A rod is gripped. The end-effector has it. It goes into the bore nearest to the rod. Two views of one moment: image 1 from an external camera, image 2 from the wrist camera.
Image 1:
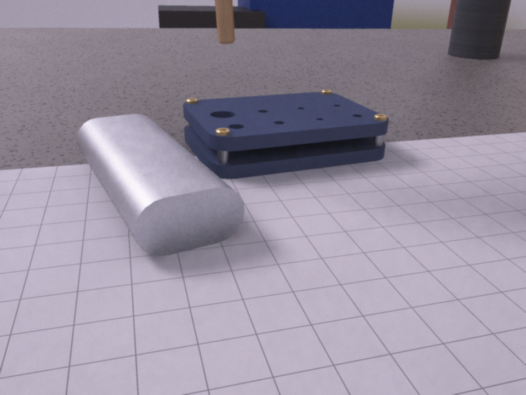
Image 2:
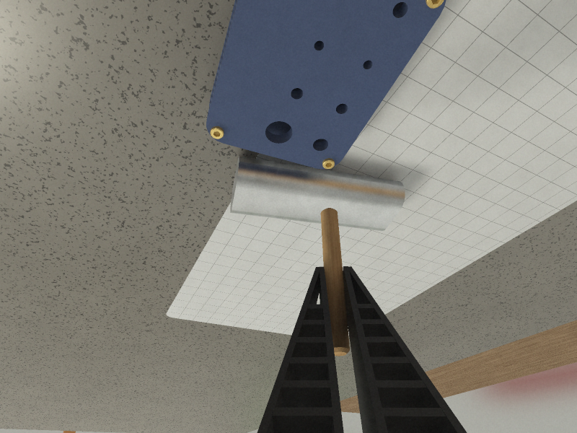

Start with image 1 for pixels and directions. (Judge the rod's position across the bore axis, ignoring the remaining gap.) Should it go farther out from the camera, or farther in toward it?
Farther out from the camera, 3 mm.
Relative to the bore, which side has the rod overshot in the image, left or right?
Left
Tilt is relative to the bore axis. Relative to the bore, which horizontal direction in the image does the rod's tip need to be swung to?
Left
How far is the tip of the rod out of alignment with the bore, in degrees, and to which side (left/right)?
4 degrees, right
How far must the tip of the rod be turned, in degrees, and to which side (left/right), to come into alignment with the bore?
4 degrees, left
